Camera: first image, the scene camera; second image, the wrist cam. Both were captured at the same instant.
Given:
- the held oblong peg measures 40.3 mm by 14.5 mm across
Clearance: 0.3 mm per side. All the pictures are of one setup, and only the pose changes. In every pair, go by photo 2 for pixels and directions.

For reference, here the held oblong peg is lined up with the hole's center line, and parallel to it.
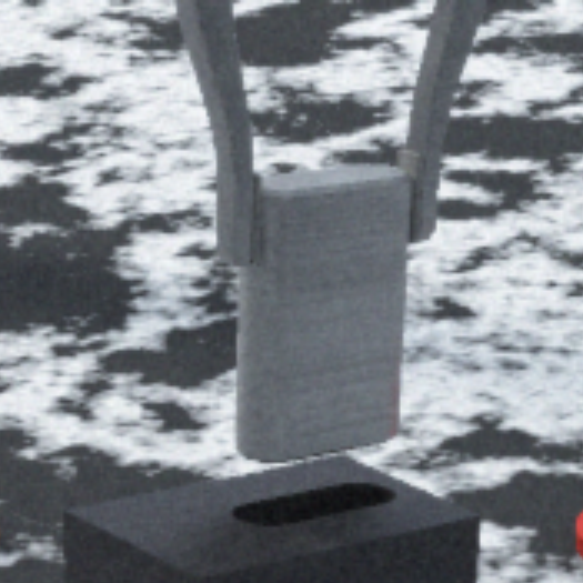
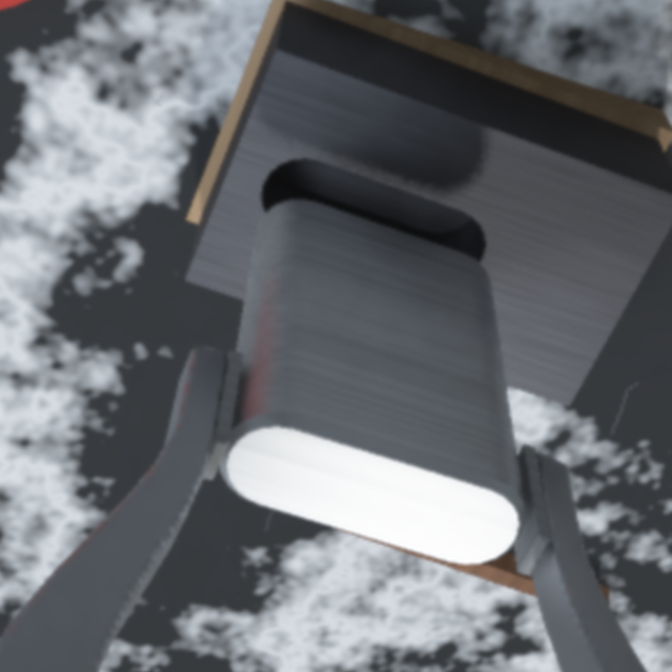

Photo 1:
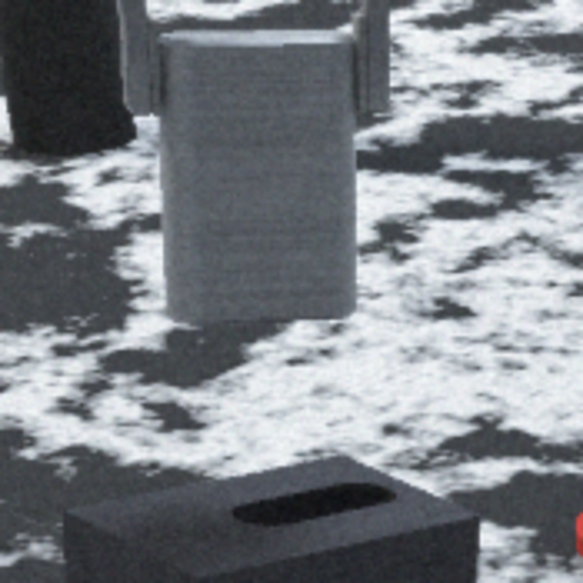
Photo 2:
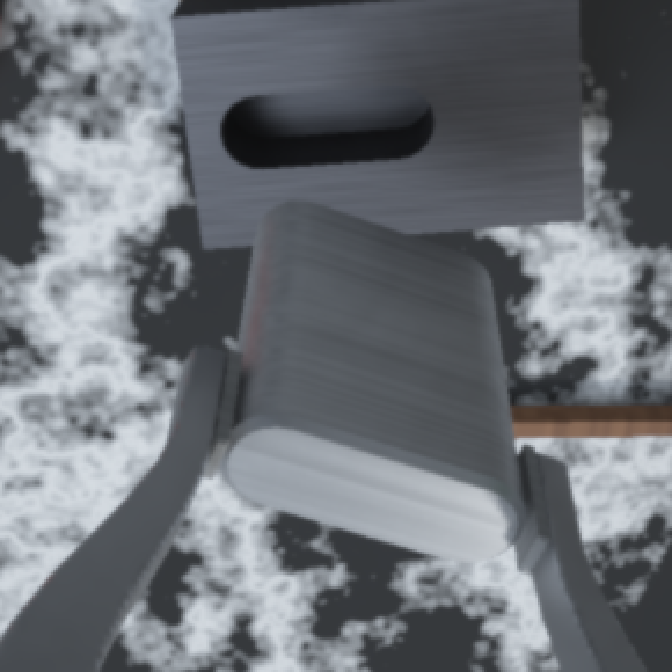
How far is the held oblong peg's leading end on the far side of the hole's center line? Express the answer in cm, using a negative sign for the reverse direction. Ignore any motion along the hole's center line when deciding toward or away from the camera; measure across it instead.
0.8
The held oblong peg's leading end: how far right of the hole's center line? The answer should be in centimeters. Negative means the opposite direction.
1.0
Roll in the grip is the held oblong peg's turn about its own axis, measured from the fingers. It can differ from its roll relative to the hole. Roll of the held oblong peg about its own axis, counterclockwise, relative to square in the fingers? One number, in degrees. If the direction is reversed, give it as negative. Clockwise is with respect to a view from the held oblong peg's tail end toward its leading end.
0
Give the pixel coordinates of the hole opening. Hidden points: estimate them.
[327, 128]

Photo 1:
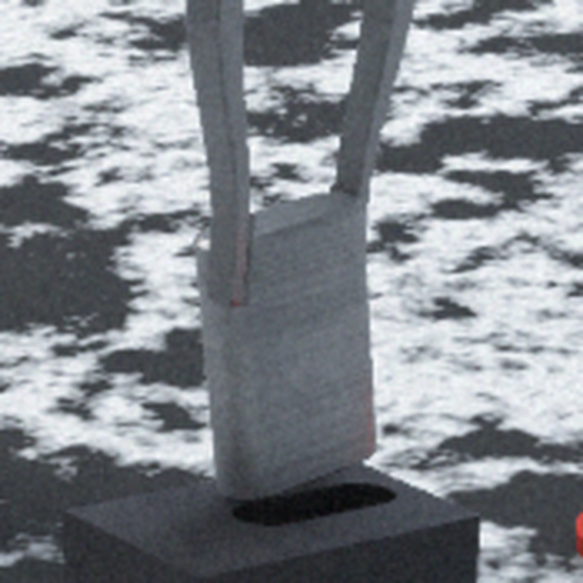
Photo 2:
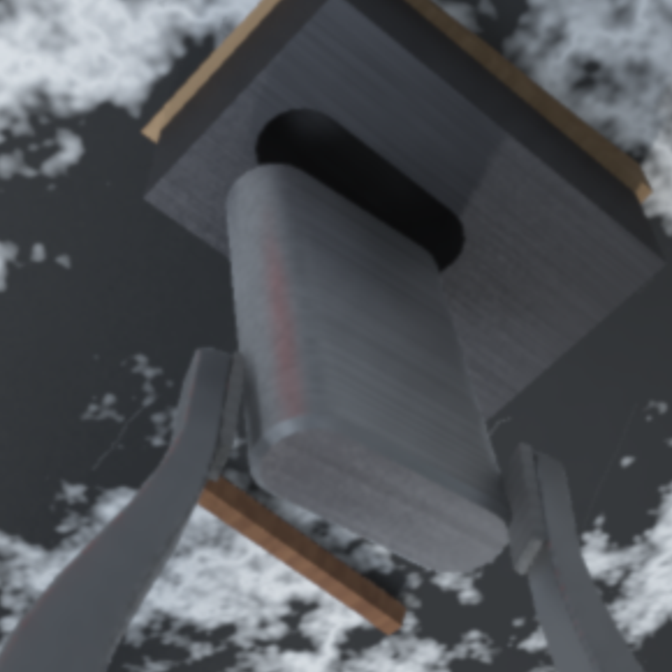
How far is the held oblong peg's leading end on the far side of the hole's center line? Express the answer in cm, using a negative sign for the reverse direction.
0.5
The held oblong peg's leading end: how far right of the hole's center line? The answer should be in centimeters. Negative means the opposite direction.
-0.5
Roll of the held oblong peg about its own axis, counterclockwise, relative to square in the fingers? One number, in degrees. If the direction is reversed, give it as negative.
-20
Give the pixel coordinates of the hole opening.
[362, 195]

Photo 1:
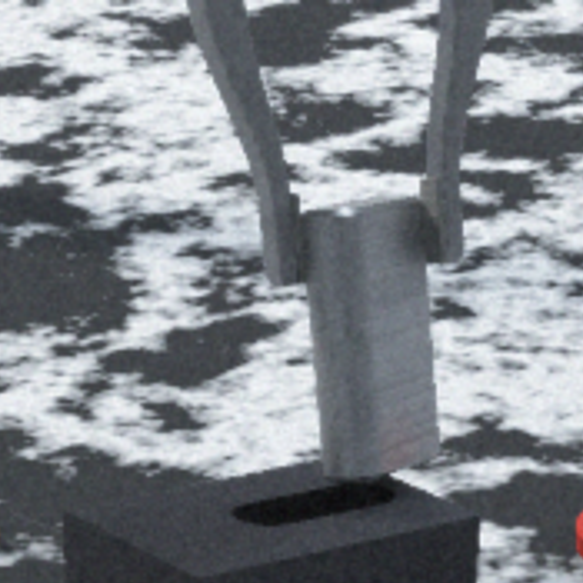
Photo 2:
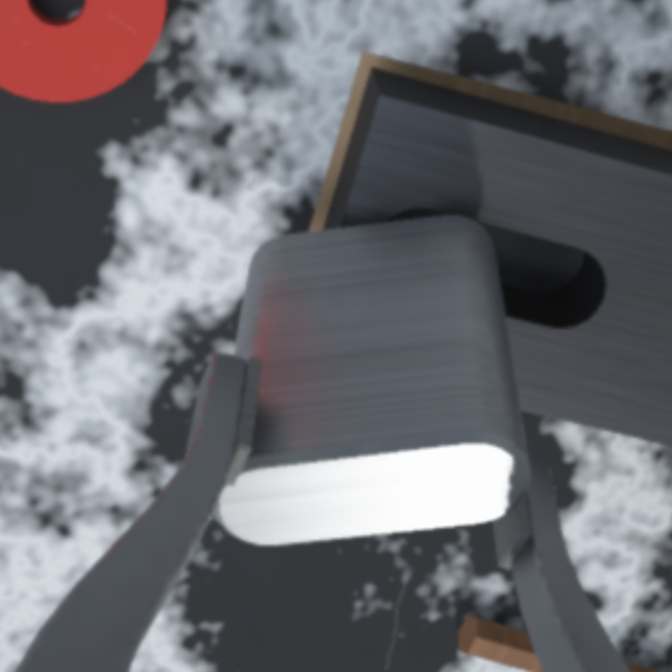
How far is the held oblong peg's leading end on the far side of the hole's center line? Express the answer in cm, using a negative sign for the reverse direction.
-1.0
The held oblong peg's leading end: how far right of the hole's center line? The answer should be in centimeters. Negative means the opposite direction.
-1.9
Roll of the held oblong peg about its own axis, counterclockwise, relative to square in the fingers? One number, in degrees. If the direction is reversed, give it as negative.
30
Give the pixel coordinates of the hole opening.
[491, 269]
